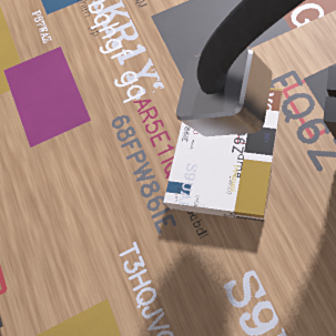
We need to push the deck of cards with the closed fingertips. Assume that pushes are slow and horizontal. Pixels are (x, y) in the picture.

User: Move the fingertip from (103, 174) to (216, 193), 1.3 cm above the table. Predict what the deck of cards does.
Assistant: It slides, and turns counterclockwise by about 30° (seen from above).
